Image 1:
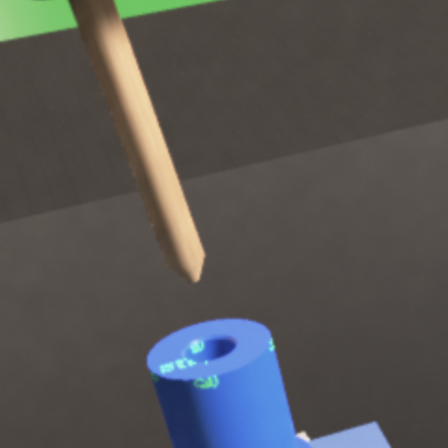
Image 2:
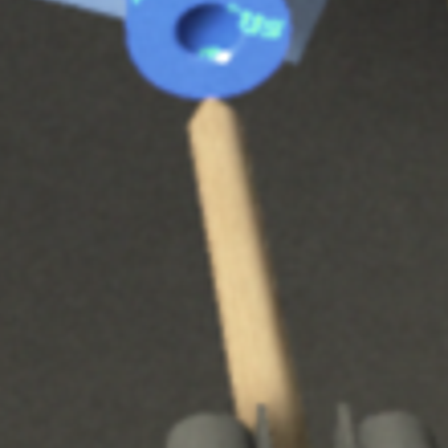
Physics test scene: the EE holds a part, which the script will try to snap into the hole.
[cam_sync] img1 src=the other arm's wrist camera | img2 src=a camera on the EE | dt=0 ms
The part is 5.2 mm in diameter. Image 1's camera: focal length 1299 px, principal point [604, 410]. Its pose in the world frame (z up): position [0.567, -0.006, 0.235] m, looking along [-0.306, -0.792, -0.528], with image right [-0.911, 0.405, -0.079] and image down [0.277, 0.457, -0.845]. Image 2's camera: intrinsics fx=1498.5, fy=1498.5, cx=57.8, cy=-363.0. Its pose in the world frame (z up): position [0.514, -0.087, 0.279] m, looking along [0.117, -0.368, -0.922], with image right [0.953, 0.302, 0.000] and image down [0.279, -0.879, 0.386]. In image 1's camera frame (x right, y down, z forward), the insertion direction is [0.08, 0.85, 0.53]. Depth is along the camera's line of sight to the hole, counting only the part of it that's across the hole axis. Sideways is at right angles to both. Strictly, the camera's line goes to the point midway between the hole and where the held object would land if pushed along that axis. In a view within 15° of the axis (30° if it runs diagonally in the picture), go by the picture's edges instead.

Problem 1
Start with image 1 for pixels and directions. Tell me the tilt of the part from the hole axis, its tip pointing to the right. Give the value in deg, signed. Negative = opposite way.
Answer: +4

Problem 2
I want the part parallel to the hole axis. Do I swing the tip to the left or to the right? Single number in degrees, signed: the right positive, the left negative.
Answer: -4
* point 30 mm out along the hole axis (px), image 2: [241, 251]
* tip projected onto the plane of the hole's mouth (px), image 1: [210, 344]
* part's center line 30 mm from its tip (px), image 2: [263, 375]
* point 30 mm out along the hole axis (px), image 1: [153, 143]
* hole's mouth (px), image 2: [208, 32]

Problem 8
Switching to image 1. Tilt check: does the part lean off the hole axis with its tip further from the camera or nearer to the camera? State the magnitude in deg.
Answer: nearer, 3 deg
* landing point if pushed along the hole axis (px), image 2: [202, 39]
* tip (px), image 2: [211, 103]
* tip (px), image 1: [193, 280]
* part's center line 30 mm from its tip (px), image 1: [114, 64]
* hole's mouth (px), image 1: [209, 348]
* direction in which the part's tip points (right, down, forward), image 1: [0.17, 0.85, 0.50]
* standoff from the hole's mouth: 0.0100 m

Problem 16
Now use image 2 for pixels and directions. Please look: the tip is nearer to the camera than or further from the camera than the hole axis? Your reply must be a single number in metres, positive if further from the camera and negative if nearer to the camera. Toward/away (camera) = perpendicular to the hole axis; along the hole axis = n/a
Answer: +0.0008
